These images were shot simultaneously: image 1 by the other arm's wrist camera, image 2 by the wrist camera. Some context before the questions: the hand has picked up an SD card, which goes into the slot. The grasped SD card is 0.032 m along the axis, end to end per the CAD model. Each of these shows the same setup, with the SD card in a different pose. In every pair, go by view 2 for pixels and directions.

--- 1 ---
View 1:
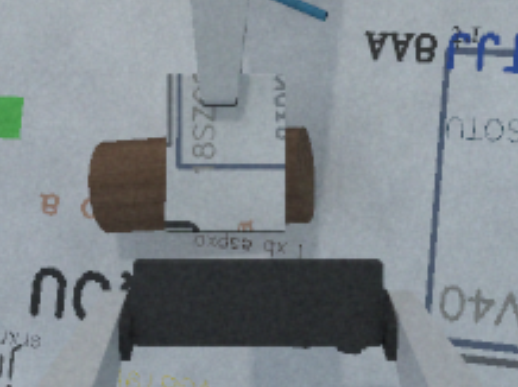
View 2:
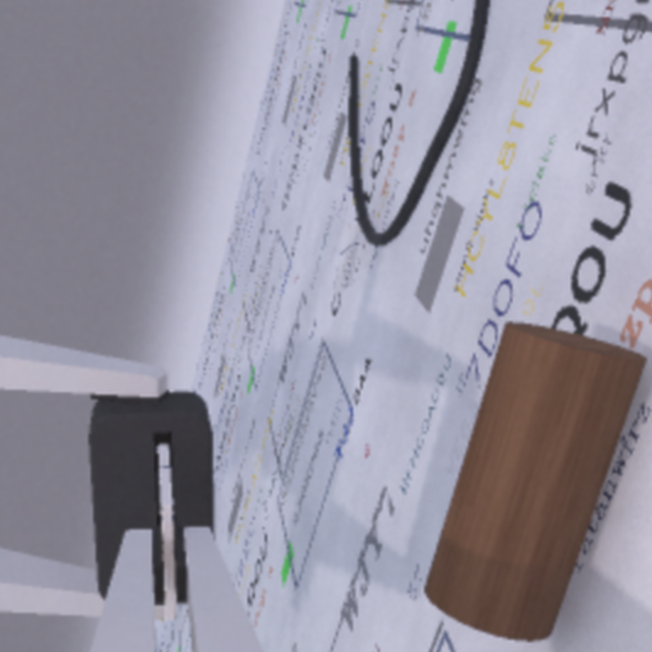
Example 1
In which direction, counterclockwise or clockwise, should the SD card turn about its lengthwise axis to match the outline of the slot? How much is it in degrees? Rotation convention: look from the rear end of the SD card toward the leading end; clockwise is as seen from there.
0.0 degrees
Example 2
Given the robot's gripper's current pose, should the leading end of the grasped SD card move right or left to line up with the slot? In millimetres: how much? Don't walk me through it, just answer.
0.0 mm
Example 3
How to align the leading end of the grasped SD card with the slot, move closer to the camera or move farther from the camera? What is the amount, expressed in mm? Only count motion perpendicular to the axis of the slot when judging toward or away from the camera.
0.0 mm
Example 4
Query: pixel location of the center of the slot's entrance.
(164, 486)

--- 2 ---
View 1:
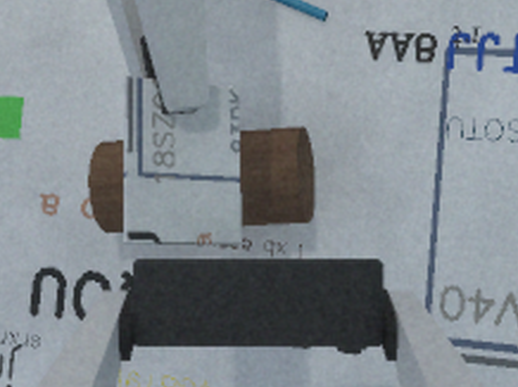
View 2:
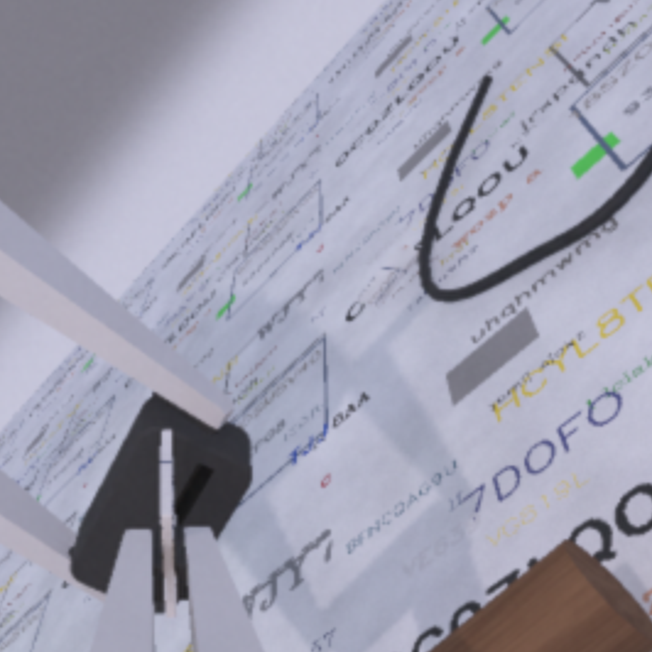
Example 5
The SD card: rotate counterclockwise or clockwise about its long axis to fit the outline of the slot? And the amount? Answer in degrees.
27.5 degrees clockwise
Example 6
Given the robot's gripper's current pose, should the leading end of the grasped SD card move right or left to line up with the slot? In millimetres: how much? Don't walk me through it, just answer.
3.3 mm right
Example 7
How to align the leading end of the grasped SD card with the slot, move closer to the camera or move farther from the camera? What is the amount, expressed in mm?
9.8 mm farther
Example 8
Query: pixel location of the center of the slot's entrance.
(180, 510)
